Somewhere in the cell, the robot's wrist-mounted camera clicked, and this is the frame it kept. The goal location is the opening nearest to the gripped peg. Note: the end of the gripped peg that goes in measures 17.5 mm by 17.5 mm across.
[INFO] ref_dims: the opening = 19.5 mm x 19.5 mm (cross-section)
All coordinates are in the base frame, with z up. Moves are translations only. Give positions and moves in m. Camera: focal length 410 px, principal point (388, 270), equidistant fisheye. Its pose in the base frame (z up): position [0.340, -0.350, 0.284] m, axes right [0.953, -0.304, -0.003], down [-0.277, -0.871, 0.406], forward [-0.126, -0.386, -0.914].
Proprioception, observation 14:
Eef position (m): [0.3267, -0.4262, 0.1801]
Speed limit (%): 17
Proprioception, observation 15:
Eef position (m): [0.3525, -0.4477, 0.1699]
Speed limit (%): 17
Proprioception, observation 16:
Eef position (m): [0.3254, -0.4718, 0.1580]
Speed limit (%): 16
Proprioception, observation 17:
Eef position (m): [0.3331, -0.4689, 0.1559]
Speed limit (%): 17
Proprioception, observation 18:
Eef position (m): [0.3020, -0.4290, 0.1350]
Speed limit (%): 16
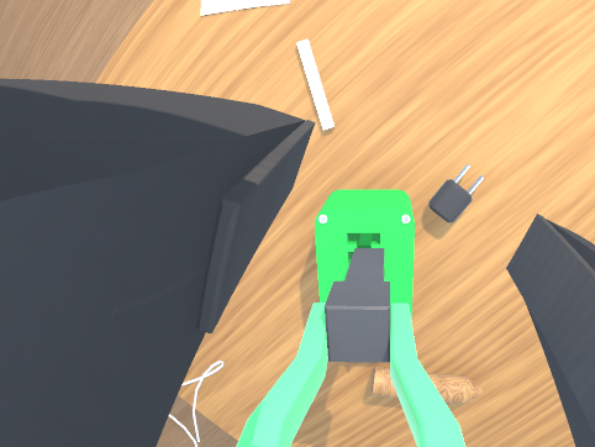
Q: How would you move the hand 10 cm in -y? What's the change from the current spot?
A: [0.0000, -0.1000, 0.0000]

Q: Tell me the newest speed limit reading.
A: 16%

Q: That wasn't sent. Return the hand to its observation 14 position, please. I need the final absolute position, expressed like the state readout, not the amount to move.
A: [0.3267, -0.4262, 0.1801]
